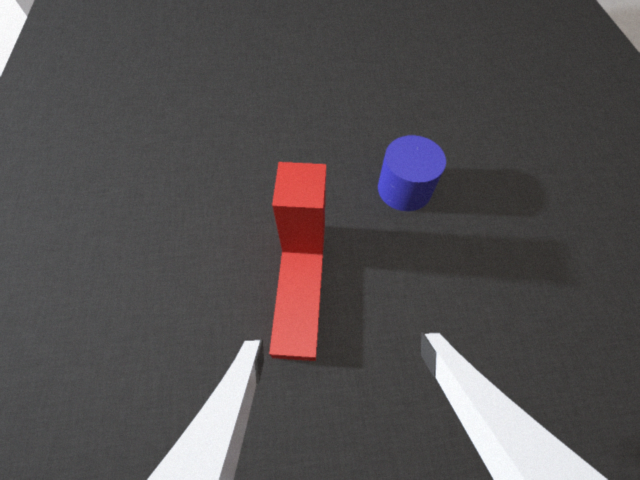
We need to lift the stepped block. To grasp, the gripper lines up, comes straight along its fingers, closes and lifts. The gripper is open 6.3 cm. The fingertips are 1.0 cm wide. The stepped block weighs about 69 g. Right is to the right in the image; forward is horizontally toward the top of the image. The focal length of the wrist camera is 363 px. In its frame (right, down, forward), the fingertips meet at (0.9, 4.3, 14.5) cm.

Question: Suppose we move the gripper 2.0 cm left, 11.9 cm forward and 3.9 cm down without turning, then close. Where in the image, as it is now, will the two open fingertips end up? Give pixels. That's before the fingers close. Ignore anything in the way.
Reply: (254, 173) and (351, 170)

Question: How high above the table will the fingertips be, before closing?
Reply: 4.2 cm

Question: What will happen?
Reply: It's held firmly, and lifts cleanly.

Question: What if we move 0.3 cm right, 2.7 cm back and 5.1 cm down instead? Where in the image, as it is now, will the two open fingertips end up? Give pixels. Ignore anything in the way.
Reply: (279, 427) and (408, 421)
